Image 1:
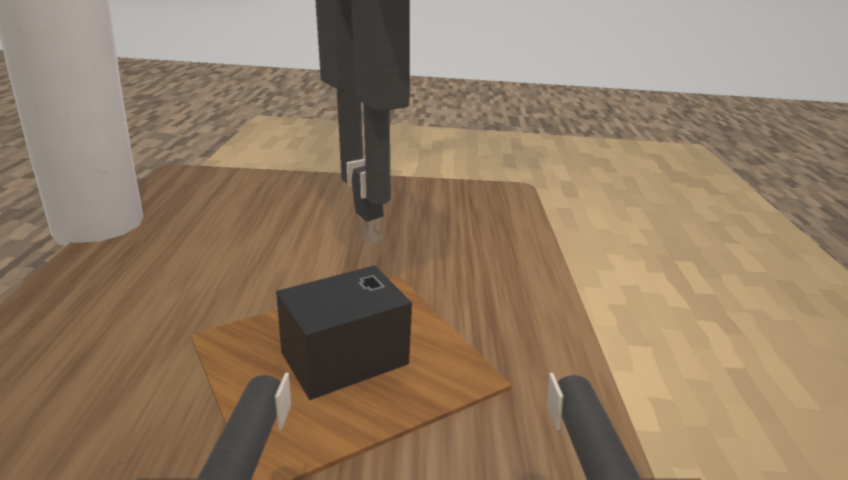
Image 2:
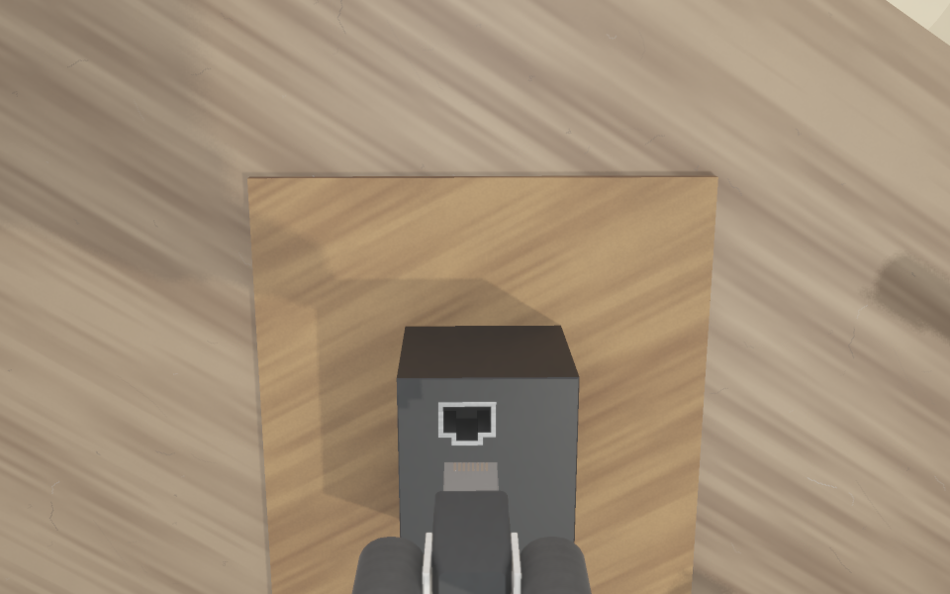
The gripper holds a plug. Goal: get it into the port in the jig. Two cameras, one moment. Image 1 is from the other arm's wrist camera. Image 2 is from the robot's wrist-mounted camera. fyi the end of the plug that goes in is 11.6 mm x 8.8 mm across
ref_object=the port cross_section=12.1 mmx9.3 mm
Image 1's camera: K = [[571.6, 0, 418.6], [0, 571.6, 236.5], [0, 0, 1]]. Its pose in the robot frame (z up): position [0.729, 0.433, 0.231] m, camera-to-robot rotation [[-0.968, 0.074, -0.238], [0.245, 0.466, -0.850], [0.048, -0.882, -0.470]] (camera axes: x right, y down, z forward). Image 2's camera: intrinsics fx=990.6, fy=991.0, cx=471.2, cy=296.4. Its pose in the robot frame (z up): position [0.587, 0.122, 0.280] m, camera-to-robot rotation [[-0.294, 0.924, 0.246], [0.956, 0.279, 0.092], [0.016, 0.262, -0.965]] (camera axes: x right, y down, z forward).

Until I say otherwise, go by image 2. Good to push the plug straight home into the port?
No. Swing the plug's tail end 6° nearer to the camera, pivoting on its tip. Shift the plug 1 mm nearer to the camera. Then guide it straight in.
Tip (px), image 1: x=371, y=237
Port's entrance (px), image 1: x=372, y=282
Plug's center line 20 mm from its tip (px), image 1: x=368, y=206
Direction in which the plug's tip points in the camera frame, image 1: [0.04, 0.86, 0.51]
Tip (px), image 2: x=470, y=474
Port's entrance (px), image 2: x=467, y=419
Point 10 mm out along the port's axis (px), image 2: x=467, y=435
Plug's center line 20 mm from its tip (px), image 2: x=471, y=526
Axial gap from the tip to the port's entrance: 30 mm
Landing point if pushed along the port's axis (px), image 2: x=468, y=422
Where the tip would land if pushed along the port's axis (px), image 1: x=371, y=283
